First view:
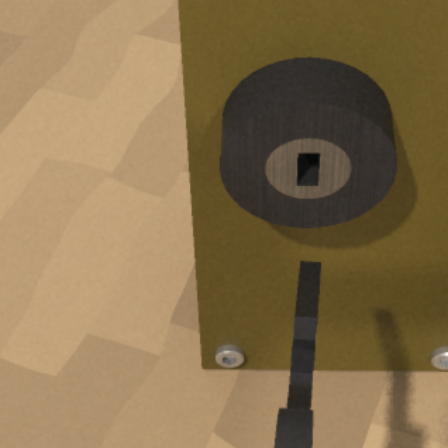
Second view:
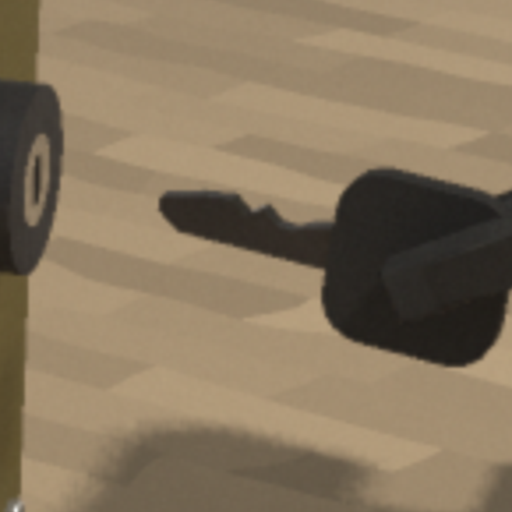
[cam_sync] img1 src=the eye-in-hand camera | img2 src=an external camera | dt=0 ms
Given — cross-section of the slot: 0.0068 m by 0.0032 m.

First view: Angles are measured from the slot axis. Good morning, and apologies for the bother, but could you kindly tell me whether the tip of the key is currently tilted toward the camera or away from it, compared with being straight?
Toward

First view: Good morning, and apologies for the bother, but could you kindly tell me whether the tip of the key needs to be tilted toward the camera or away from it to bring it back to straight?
Away

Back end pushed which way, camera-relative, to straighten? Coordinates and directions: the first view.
Toward the camera.

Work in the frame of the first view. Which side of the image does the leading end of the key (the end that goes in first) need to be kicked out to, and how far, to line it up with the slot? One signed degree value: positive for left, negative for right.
5°

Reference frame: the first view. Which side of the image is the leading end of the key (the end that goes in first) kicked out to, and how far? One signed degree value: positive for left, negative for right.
-5°

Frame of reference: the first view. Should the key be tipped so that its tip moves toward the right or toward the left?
Its tip should move toward the left.

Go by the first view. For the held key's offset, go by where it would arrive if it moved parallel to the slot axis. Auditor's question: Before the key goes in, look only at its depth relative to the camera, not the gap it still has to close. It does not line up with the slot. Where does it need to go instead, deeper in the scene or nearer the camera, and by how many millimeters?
Nearer the camera, 0.7 mm
